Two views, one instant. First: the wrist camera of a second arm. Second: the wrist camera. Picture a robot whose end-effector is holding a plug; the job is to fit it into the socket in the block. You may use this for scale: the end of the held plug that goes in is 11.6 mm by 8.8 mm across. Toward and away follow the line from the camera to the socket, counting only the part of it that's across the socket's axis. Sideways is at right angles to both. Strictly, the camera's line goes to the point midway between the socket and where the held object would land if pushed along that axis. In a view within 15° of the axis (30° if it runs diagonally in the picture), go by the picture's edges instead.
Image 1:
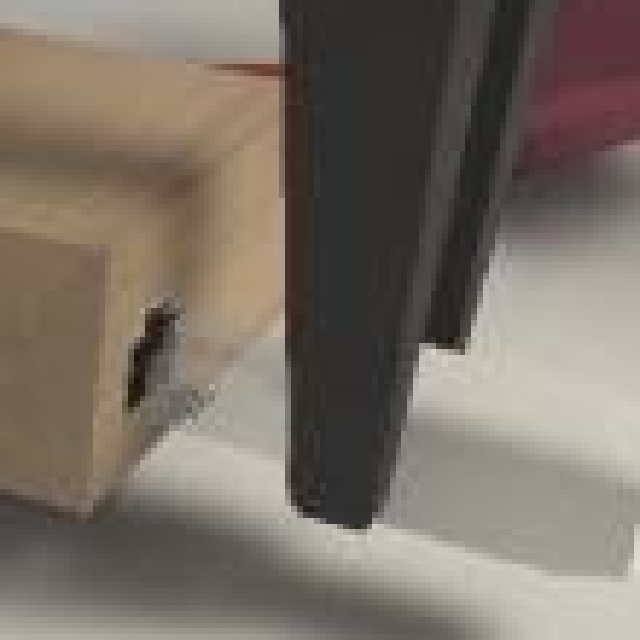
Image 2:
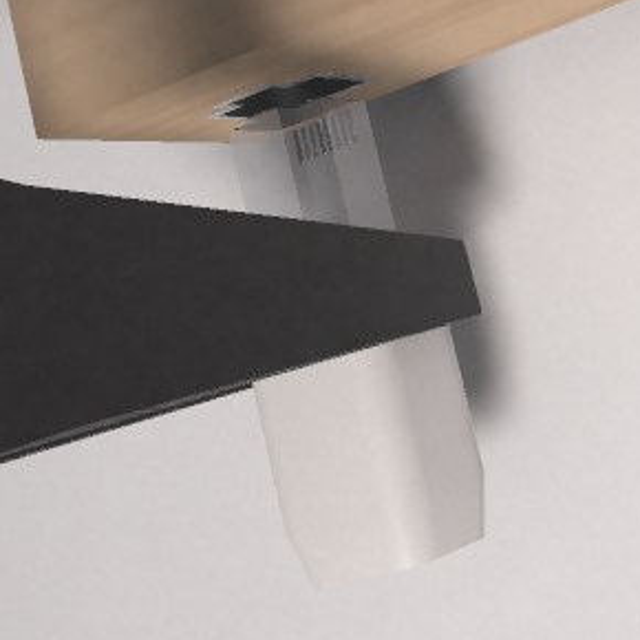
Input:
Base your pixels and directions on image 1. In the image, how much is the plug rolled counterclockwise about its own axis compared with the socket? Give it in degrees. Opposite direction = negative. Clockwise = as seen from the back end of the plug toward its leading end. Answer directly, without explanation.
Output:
0
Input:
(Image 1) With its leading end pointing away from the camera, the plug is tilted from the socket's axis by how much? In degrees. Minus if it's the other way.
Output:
0
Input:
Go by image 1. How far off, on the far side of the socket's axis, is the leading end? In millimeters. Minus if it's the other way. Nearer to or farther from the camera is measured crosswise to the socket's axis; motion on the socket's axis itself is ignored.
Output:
-0.1
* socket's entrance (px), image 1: [151, 360]
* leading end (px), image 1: [166, 368]
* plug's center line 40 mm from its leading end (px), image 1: [586, 483]
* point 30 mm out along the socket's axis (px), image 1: [456, 442]
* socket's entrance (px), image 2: [292, 97]
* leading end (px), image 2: [296, 114]
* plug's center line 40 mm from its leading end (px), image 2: [388, 504]
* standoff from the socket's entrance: 1.7 mm
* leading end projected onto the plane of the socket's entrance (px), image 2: [293, 98]
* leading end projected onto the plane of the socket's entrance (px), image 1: [150, 364]
